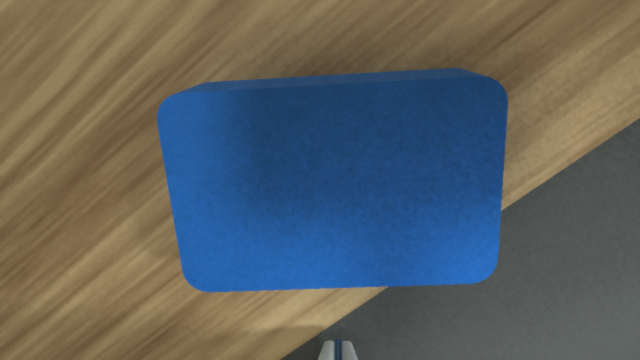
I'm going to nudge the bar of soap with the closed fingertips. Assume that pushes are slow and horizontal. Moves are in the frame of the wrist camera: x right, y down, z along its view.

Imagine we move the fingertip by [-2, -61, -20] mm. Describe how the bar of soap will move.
It slides along with almost no turn.
